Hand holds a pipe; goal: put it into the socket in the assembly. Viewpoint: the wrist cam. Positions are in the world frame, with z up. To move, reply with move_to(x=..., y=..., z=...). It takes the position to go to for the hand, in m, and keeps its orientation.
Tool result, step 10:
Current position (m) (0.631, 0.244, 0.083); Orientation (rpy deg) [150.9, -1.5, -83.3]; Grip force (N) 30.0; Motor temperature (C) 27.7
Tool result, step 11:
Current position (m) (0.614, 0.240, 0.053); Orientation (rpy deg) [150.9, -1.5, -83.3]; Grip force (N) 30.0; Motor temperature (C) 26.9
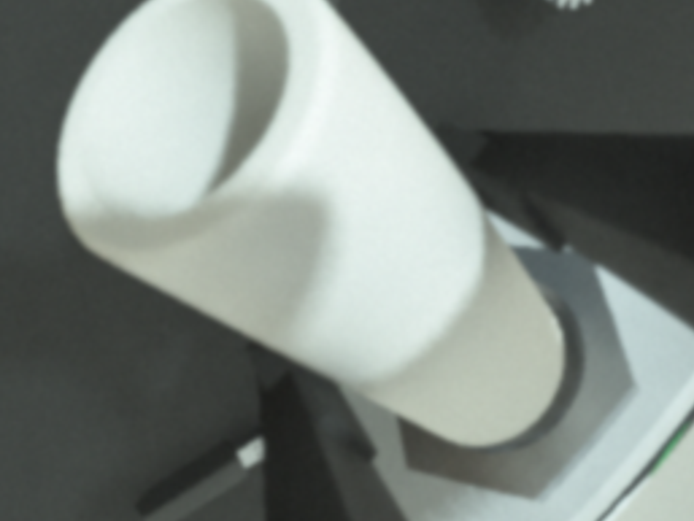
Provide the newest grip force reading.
30.0 N

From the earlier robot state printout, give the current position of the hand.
(0.614, 0.240, 0.053)
